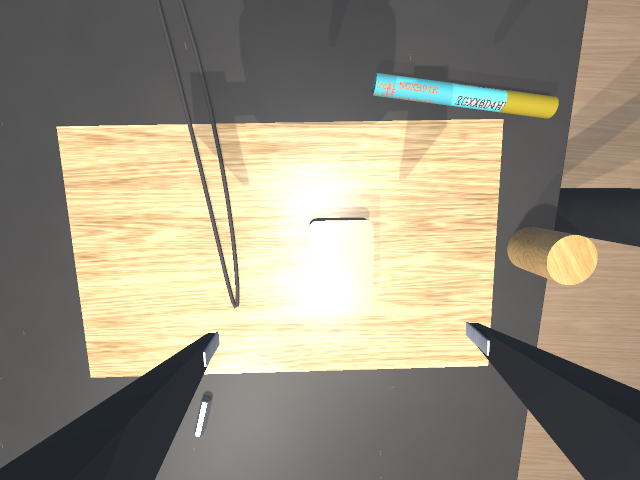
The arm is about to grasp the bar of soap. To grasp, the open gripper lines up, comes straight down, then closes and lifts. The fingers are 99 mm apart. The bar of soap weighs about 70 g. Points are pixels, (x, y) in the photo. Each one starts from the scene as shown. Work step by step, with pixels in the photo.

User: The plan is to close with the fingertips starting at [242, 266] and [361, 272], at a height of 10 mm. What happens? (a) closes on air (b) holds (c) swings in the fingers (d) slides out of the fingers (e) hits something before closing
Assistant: Way in: a finger hits the bar of soap at [364, 280].
Answer: e

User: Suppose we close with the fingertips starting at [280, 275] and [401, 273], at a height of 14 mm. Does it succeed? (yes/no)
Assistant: Way in: clear.
The fingers overlap it by 9 mm from their tips.
Width at the pads: 49 mm
Once gripped, the pads press on it head-on.
Weight: about 70 g
Center of mass: [340, 265], 7 mm horizontally from the middle of where it's gripped
The pads can hold that.
Answer: yes

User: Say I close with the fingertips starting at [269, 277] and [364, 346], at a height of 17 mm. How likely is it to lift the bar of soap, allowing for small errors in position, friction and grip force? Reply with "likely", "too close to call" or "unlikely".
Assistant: Way in: clear.
The fingers overlap it by 6 mm from their tips.
They meet a corner or a slope.
That's too steep for friction to hold.
Answer: unlikely

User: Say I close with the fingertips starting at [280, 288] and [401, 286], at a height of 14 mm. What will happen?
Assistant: Way in: clear.
The fingers overlap it by 8 mm from their tips.
Width at the pads: 49 mm
Once gripped, the pads press on it head-on.
Weight: about 70 g
Center of mass: [340, 265], 17 mm horizontally from the middle of where it's gripped
The pads can hold that.
Answer: It's held firmly, and lifts cleanly.

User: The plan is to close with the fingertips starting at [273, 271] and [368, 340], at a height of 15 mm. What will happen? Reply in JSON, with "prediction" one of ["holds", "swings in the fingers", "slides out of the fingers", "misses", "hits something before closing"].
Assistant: Way in: clear.
The fingers overlap it by 8 mm from their tips.
They meet a corner or a slope.
That's too steep for friction to hold.
Answer: {"prediction": "slides out of the fingers"}
